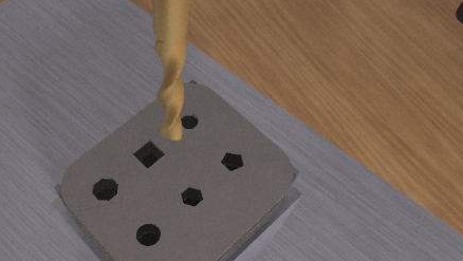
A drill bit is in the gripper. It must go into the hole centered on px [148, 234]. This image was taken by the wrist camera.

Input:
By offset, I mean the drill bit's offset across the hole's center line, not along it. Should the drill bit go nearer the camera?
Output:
Yes
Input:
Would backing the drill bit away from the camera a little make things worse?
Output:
Yes
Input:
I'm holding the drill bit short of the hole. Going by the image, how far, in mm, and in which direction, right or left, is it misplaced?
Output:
12.6 mm, right
